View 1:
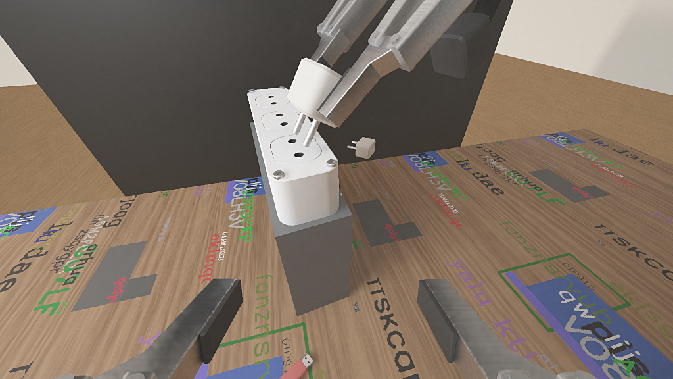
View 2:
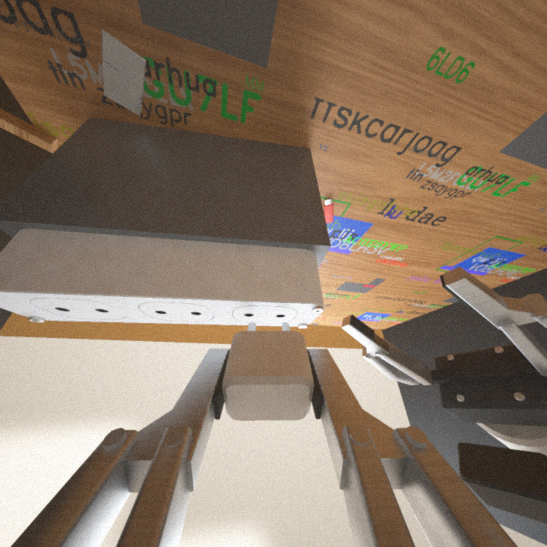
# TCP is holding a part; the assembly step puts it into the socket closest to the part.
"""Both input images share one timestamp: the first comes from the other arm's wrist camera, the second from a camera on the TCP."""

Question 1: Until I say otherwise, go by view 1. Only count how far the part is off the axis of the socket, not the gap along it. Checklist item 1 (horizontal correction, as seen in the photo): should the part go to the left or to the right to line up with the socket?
Left
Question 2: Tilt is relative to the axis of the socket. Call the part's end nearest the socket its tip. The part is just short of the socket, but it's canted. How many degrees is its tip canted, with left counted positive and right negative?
+30.3°
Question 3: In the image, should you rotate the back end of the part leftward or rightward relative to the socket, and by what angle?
Leftward, 30.3°
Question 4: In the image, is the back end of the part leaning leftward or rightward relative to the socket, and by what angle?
Rightward, 30.3°
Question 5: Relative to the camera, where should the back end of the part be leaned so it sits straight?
Toward the camera
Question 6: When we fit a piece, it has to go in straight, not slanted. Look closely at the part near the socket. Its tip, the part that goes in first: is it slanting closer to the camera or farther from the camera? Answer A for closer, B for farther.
A
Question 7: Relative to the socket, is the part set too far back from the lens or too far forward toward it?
Too far forward toward the lens, 1.5 mm.
